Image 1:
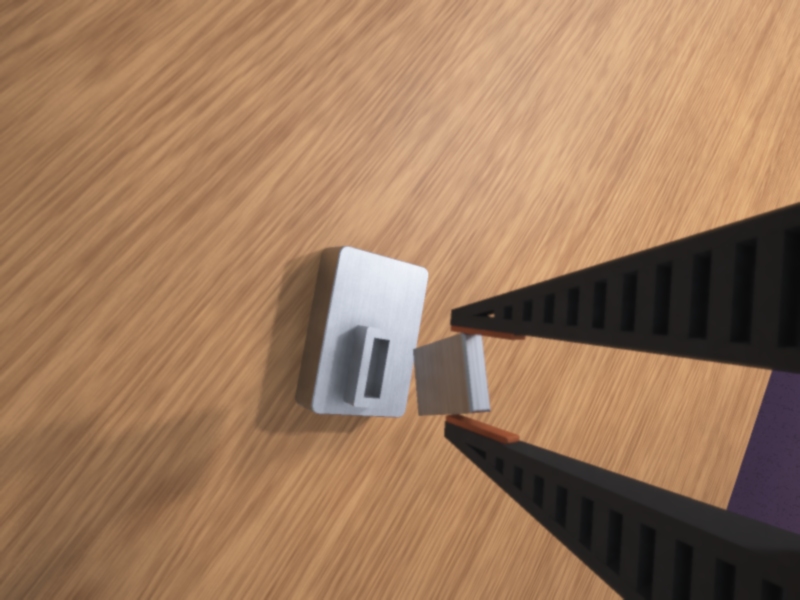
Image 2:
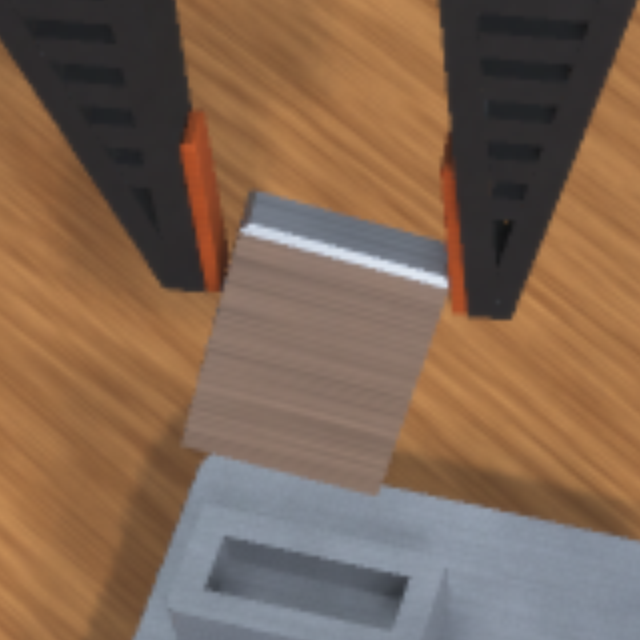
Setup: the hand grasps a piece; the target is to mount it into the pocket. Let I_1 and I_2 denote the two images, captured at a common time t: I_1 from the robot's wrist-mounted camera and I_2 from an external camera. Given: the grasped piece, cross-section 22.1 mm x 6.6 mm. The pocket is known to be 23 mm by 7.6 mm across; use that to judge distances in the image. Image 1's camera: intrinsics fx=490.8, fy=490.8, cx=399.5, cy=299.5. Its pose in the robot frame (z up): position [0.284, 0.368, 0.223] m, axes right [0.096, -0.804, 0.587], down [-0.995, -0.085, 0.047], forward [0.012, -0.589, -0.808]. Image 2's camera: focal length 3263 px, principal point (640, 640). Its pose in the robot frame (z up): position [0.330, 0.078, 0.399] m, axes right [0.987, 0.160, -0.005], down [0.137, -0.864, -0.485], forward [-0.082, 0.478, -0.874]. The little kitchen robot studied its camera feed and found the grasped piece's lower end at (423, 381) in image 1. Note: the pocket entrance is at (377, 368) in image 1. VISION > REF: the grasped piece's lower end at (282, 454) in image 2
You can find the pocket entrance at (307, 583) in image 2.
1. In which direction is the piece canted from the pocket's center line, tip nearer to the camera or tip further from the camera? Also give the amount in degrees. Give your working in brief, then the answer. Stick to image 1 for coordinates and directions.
Tip at (423, 381)
30 mm back along its center line: (469, 373)
If it were straight, that would be at (488, 400)
The difference has a component of 20.7 px nearer to the camera
At about 2.45 px/mm, that's 20.7 / 2.45 = 8.4 mm
Its tail end leans asin(8.4 / 30) = 16° that way, so its tip points further from the camera
=> further, 16°
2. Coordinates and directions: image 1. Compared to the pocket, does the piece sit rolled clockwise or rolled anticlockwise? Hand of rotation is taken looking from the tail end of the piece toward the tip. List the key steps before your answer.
Across its tip, its midline runs from (420, 351) to (426, 412)
Matched to the pocket, that would run from (424, 351) to (422, 412)
So it's rolled about 8° anticlockwise
=> anticlockwise
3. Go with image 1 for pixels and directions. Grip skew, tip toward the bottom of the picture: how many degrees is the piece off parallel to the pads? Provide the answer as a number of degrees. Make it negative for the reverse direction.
15
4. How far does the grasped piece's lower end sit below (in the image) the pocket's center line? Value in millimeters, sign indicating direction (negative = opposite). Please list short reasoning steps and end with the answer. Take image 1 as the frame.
Tip at (423, 381), pocket at (377, 368)
Gap along the axis ≈ 28.4 mm
Pushed straight in, it lands at (377, 368)
Its miss has a component of 0.1 px toward the top of the picture
Scale that way ≈ 2.63 px/mm
Offset = 0.1 / 2.63 = 0.0 mm
=> 0.0
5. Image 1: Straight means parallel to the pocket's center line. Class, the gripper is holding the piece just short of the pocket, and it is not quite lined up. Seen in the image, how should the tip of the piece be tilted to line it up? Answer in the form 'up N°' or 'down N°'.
up 11°
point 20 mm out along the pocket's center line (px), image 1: (408, 377)
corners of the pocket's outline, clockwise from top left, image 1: (374, 337), (390, 340), (379, 398), (363, 397)
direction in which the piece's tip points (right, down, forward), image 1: [-0.39, 0.23, 0.89]
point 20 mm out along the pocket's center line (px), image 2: (290, 494)
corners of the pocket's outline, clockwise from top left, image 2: (223, 535), (410, 577), (391, 631), (203, 589)
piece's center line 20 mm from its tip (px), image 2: (321, 329)
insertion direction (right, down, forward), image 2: [0.01, 0.49, 0.87]
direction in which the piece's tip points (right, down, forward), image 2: [-0.28, 0.62, 0.73]
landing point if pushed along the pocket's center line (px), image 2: (307, 583)
